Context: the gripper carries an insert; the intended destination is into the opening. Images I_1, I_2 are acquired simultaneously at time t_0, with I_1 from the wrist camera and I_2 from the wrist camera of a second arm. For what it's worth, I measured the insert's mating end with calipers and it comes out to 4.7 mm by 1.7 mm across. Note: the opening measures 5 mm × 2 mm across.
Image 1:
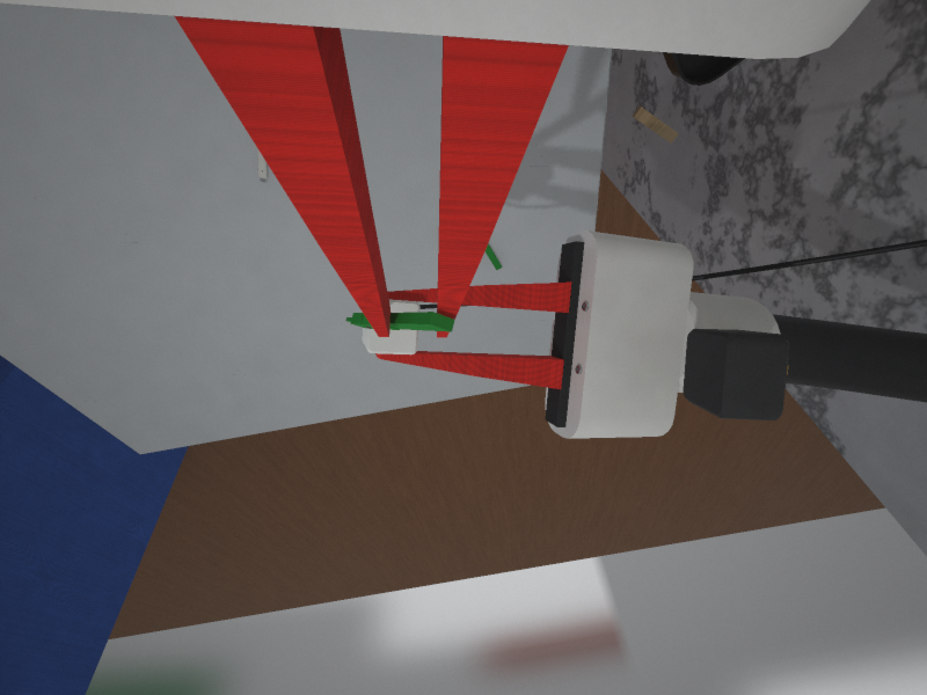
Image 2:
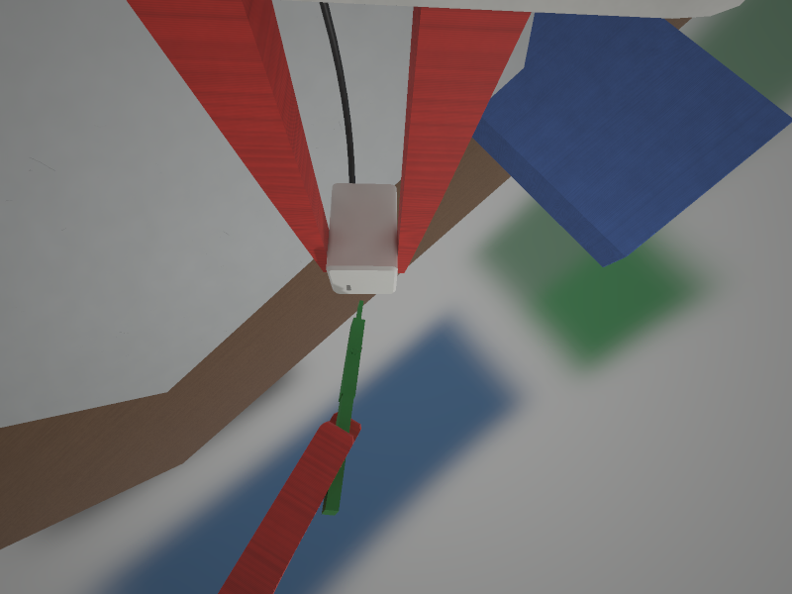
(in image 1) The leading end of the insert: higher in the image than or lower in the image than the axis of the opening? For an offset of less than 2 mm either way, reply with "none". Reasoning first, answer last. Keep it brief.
Leading end at (350, 320), opening at (384, 313)
Gap along the axis ≈ 0.9 mm
Pushed straight in, it lands at (350, 320)
Its miss has a component of 6.3 px toward the bottom of the picture
Scale that way ≈ 2.15 px/mm
Offset = 6.3 / 2.15 = 2.9 mm
Final answer: Lower

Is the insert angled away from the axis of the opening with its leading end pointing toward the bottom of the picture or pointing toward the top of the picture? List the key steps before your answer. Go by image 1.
Leading end at (350, 320)
50 mm back along its center line: (399, 321)
If it were straight, that would be at (354, 329)
The difference has a component of 6.4 px toward the top of the picture
At about 2.84 px/mm, that's 6.4 / 2.84 = 2.3 mm
Its tail end leans asin(2.3 / 50) = 3° that way, so its leading end points toward the bottom of the picture
Final answer: Down

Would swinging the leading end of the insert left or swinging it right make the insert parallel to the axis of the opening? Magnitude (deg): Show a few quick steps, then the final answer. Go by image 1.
Leading end at (350, 320)
50 mm back along its center line: (399, 321)
If it were straight, that would be at (354, 329)
The difference has a component of 45.6 px right
At about 2.9 px/mm, that's 45.6 / 2.9 = 15.7 mm
Its tail end leans asin(15.7 / 50) = 18° that way, so its leading end points left
Final answer: Right, 18°

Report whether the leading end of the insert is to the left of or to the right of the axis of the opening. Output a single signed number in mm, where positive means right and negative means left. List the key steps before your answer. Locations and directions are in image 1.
Leading end at (350, 320), opening at (384, 313)
Gap along the axis ≈ 0.9 mm
Pushed straight in, it lands at (350, 320)
Its miss has a component of 33.8 px left
Scale that way ≈ 2.21 px/mm
Offset = 33.8 / 2.21 = 15.3 mm
Final answer: -15.3

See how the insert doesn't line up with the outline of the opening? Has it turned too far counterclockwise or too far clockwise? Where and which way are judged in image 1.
clockwise

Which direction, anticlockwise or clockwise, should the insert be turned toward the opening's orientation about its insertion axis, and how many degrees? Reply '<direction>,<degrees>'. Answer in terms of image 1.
anticlockwise,14

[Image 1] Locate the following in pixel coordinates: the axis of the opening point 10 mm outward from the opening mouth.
(386, 314)

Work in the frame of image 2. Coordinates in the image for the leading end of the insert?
(360, 303)

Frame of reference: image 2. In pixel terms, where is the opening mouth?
(348, 287)

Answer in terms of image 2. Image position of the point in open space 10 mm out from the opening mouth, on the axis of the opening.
(347, 311)

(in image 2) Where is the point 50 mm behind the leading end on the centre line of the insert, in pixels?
(344, 415)

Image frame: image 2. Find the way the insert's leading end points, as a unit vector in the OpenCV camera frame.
[0.04, -0.76, 0.65]

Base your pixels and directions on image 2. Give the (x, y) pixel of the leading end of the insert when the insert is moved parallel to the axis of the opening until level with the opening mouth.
(360, 301)

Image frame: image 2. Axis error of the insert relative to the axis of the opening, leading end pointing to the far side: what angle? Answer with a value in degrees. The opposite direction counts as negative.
18

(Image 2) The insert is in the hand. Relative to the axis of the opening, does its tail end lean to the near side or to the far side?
Near side
